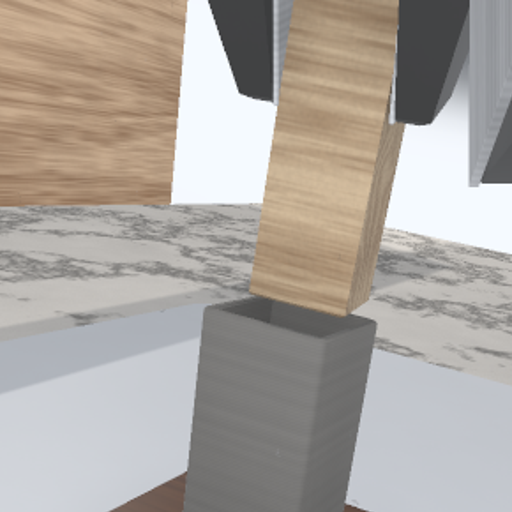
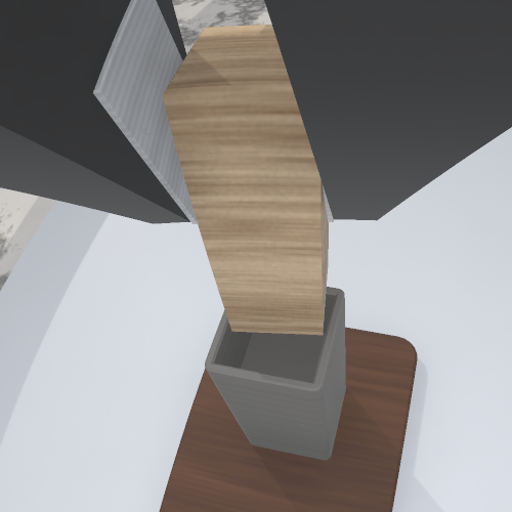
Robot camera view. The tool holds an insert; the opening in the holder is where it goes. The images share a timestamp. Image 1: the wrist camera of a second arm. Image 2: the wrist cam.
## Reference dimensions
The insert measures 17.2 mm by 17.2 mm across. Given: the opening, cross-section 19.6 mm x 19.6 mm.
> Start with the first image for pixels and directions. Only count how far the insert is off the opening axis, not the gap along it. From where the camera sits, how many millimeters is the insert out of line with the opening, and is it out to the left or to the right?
2.5 mm, to the right

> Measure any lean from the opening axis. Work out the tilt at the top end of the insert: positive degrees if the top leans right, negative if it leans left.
+2°

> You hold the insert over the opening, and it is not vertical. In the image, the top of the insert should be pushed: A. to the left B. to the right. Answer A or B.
A

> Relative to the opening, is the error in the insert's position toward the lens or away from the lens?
Away from the lens
